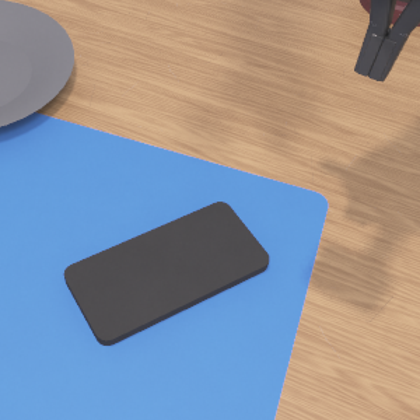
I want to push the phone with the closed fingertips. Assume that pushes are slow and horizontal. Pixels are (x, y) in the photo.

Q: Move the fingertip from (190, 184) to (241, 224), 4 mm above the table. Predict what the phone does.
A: It slides, and turns clockwise by about 20° (seen from above).

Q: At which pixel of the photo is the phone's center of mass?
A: (167, 268)
